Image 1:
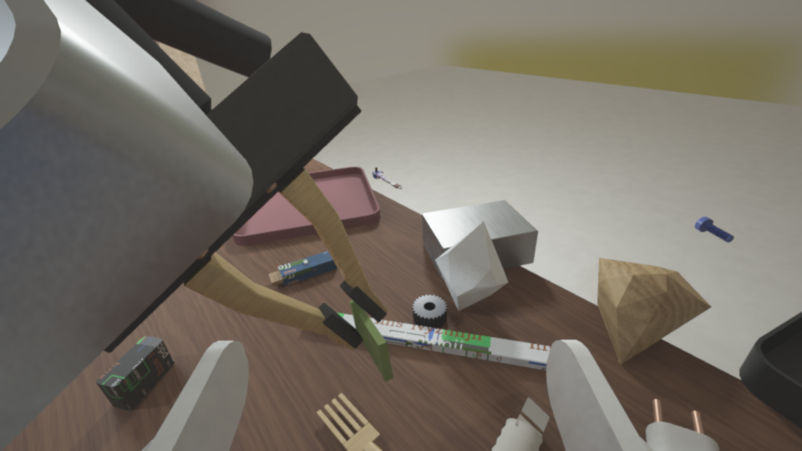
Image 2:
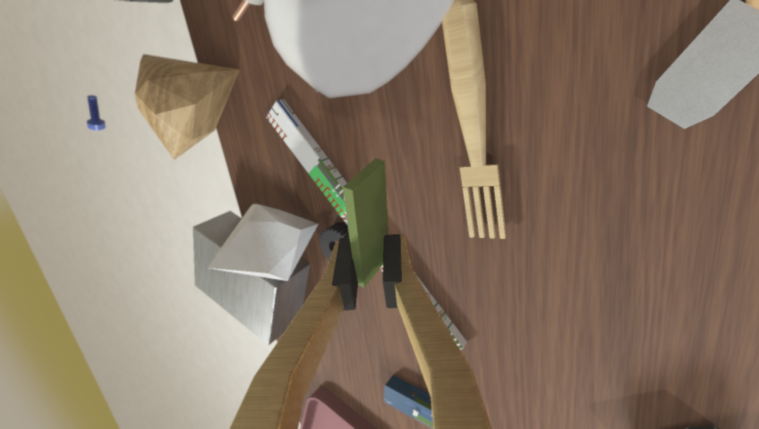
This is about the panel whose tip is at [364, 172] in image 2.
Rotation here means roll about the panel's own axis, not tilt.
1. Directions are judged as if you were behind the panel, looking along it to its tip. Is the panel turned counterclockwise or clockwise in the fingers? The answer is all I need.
Counterclockwise
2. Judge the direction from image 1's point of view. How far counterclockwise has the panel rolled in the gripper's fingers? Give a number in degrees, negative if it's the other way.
-31
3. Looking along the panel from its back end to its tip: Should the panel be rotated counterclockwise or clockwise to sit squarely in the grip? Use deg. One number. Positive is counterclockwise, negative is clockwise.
-31
